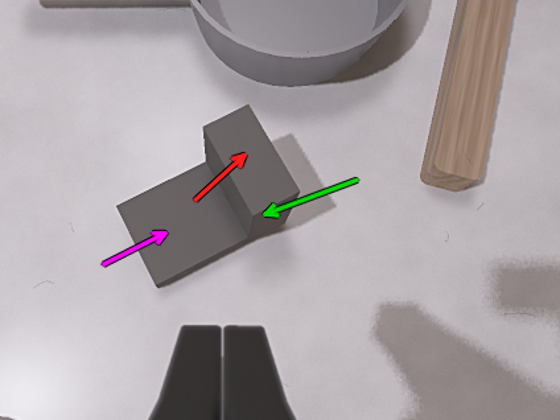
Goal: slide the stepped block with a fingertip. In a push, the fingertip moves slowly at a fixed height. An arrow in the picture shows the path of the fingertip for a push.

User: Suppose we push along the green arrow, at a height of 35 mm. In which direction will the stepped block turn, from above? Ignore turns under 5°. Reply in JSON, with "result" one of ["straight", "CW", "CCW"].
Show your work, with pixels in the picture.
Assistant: The push goes from (356, 180) to (265, 214).
In the picture, it goes mostly left.
The center of mass is at (223, 195). Projected to the push's height, it's at (223, 189).
The push's line passes below the center of mass.
Pushing left, below the center of mass, turns it clockwise.
Answer: {"result": "CW"}
